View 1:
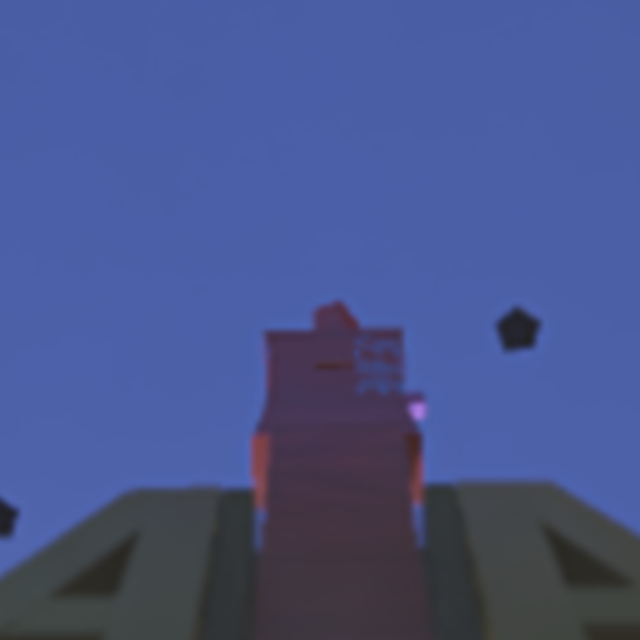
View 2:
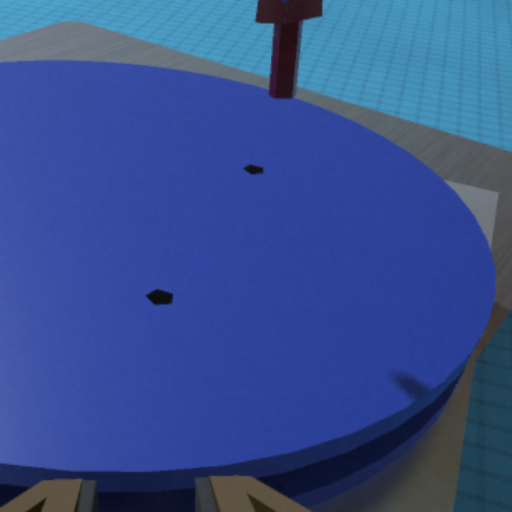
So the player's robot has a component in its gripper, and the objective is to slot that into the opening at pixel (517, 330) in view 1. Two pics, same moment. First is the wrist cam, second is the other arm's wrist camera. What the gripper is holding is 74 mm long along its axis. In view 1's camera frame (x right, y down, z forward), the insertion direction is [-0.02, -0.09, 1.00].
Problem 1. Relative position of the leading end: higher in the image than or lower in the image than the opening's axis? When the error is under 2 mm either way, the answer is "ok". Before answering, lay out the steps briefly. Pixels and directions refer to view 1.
Leading end at (333, 323), opening at (517, 330)
Gap along the axis ≈ 28.4 mm
Pushed straight in, it lands at (314, 299)
Its miss has a component of 30.6 px toward the top of the picture
Scale that way ≈ 10.25 px/mm
Offset = 30.6 / 10.25 = 3.0 mm
So: Higher
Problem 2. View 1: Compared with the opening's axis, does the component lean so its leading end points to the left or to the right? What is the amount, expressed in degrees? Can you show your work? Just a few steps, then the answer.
Leading end at (333, 323)
50 mm back along its center line: (340, 569)
If it were straight, that would be at (397, 399)
The difference has a component of 55.2 px to the left
At about 18.91 px/mm, that's 55.2 / 18.91 = 2.9 mm
Its tail end leans asin(2.9 / 50) = 3° that way, so its leading end points to the right
So: Right, 3°
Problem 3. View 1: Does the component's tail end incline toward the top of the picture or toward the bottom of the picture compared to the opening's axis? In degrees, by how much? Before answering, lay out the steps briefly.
Leading end at (333, 323)
50 mm back along its center line: (340, 569)
If it were straight, that would be at (397, 399)
The difference has a component of 172.4 px toward the bottom of the picture
At about 18.73 px/mm, that's 172.4 / 18.73 = 9.2 mm
Its tail end leans asin(9.2 / 50) = 11° that way, so its leading end points toward the top of the picture
So: Down, 11°
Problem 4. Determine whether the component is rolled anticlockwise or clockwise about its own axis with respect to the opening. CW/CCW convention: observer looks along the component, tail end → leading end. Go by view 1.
Clockwise
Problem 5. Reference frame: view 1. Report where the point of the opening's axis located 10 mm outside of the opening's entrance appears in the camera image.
(536, 339)
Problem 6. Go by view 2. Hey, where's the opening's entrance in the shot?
(160, 297)
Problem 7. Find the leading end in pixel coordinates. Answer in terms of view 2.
(282, 96)
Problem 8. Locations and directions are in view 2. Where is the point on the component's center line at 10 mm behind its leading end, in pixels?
(289, 21)
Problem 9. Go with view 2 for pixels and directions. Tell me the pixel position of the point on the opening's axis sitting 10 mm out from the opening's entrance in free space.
(166, 243)
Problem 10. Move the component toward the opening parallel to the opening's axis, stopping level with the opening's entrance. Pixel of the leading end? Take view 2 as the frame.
(247, 262)
